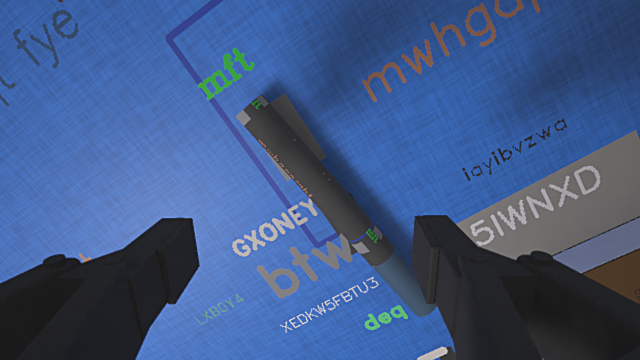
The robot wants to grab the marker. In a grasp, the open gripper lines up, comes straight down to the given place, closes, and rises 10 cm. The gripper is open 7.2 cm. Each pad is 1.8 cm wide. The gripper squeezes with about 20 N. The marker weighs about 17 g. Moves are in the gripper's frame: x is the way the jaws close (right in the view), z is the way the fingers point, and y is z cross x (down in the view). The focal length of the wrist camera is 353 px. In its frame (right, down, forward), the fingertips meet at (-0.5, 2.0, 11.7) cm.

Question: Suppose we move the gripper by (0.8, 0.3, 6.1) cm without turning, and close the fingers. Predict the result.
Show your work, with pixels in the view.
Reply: Open fingertips: (257, 189) and (401, 187)
Their height above the table: 0.6 cm
Way in: clear.
The fingers overlap it by 1.0 cm from their tips.
Width at the pads: 3.2 cm
Once gripped, the pads press on it head-on.
Weight: about 17 g
Center of mass: (345, 214), 1.7 cm horizontally from the middle of where it's gripped
The pads can hold that.
Answer: It's held firmly, and lifts cleanly.

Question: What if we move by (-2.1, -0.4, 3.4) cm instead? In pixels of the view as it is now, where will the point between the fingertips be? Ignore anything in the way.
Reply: (259, 192)

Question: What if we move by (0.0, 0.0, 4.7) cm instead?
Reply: (311, 191)

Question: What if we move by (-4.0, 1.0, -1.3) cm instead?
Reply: (173, 292)

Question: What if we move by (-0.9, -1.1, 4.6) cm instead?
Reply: (290, 168)

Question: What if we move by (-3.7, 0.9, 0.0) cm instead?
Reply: (196, 265)

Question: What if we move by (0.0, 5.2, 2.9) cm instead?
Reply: (312, 311)
